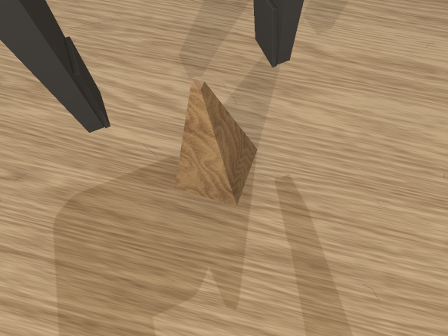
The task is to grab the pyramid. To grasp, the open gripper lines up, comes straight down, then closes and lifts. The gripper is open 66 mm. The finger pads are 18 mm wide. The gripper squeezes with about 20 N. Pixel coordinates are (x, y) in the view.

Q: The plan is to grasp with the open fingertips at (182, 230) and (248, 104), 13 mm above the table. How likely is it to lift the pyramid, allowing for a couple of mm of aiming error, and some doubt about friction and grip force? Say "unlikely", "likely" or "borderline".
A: likely
